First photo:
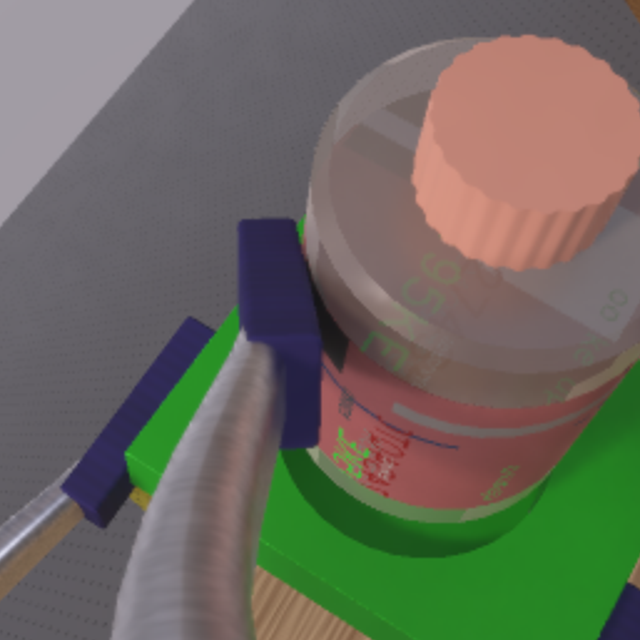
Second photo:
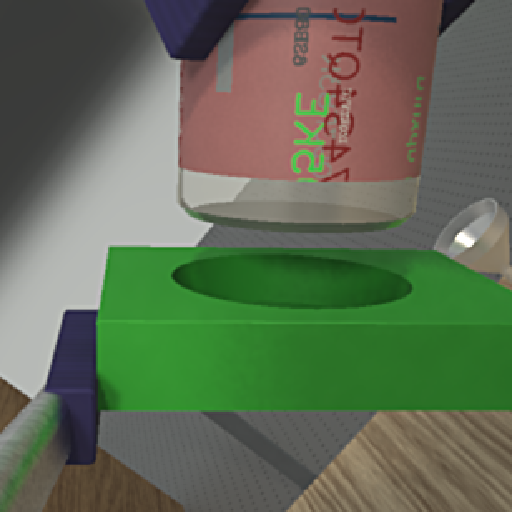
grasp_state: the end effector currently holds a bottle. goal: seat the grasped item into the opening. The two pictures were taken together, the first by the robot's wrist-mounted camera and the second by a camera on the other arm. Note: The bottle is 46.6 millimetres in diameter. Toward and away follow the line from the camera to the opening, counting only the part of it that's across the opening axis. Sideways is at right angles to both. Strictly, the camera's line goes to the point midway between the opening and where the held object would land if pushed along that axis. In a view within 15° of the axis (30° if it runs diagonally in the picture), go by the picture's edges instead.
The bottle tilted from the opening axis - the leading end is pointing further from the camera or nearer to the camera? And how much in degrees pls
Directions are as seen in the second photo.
0°
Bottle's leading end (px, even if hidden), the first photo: (428, 388)
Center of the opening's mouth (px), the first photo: (417, 419)
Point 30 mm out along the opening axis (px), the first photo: (447, 344)
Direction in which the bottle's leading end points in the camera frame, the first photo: [-0.04, 0.43, 0.90]
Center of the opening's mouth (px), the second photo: (289, 277)
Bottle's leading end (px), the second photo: (292, 215)
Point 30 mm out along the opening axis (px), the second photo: (301, 123)
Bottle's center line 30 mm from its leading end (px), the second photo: (305, 51)
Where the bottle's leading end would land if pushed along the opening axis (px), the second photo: (288, 277)
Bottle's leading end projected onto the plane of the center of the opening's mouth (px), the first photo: (416, 417)
